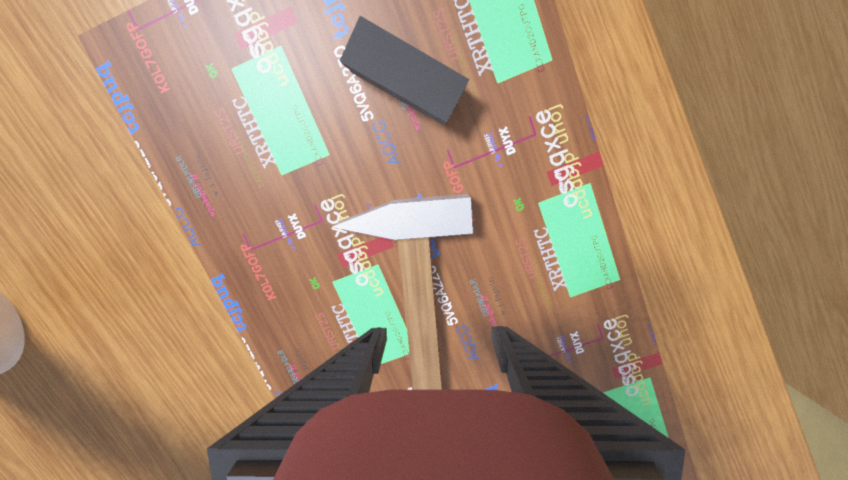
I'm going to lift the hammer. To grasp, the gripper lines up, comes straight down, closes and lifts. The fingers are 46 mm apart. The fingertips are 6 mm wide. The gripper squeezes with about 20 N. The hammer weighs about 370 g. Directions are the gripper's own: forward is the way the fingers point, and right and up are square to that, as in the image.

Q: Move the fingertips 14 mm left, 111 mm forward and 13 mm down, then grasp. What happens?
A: It's held firmly, and lifts cleanly.

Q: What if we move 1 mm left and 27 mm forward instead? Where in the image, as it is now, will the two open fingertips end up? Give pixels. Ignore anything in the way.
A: (391, 309) and (481, 308)

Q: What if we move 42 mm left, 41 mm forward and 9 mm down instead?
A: (322, 314) and (405, 314)

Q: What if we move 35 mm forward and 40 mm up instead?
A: (392, 230) and (482, 228)

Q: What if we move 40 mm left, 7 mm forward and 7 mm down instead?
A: (305, 341) and (402, 340)
